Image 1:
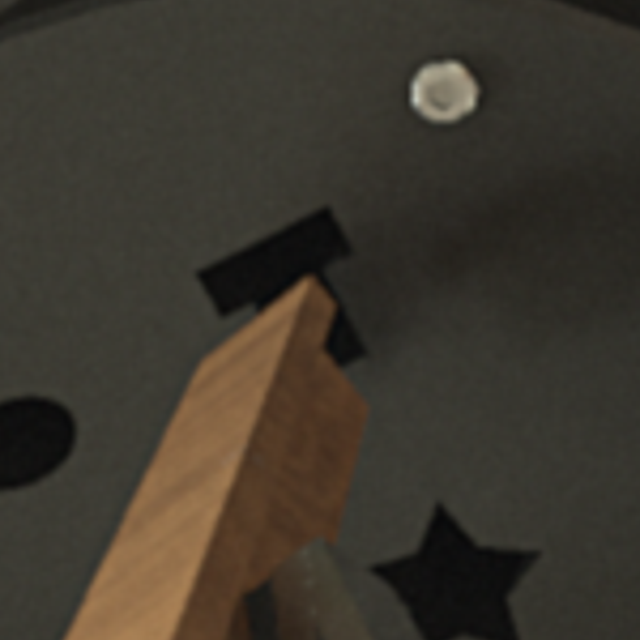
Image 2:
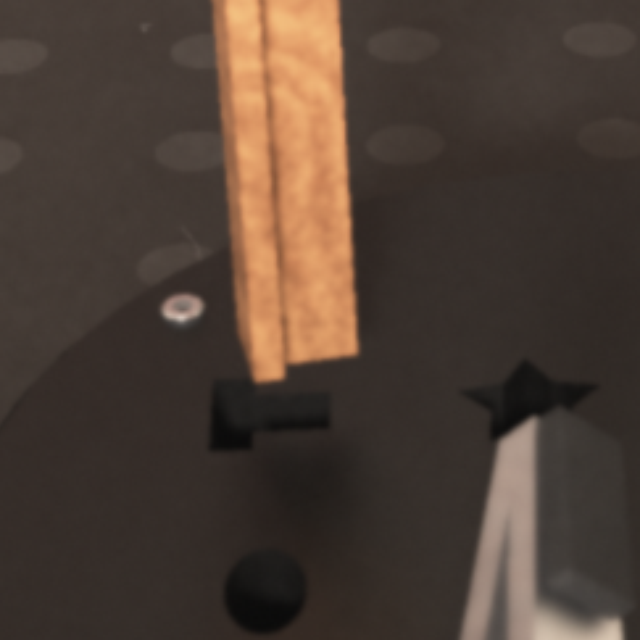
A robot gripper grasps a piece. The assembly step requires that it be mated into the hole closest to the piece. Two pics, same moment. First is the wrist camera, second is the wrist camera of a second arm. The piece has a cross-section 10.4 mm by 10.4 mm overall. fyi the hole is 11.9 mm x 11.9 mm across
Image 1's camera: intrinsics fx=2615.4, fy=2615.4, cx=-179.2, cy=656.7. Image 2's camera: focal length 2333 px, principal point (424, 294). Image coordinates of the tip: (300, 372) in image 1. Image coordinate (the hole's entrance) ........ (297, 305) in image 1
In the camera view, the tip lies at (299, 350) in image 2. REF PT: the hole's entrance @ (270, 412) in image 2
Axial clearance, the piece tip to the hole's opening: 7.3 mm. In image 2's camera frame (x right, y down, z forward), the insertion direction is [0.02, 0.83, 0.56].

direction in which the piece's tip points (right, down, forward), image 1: [0.26, -0.36, 0.90]
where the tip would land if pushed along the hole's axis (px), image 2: (303, 410)
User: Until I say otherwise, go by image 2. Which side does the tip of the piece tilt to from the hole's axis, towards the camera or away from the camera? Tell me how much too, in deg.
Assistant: 7.7° towards
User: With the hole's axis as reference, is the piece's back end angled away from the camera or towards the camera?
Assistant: away
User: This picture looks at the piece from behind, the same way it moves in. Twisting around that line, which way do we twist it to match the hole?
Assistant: Clockwise.
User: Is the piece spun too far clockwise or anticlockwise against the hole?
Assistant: anticlockwise
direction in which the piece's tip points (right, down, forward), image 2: [0.03, 0.89, 0.45]
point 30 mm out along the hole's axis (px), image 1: (204, 442)
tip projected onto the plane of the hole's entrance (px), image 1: (319, 341)
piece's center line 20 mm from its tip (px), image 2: (287, 160)
